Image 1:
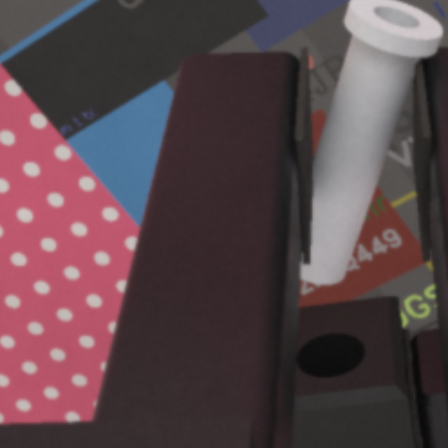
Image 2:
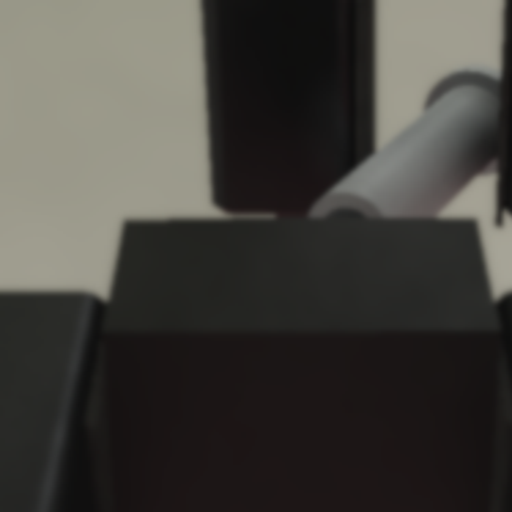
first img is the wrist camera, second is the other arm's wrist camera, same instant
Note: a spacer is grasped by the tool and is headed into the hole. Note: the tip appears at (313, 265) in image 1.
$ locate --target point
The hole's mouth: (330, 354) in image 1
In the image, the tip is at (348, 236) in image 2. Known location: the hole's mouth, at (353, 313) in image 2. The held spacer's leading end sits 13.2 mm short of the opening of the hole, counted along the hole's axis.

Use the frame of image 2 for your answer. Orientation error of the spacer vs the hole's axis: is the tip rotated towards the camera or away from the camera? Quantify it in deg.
towards, 3°
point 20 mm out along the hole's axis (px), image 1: (304, 214)
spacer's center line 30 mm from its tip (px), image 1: (393, 27)
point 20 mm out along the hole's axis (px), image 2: (346, 203)
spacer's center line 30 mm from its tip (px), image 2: (475, 121)
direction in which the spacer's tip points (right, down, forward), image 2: [-0.39, 0.46, -0.80]
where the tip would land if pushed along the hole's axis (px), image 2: (353, 312)
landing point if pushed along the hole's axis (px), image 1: (330, 355)
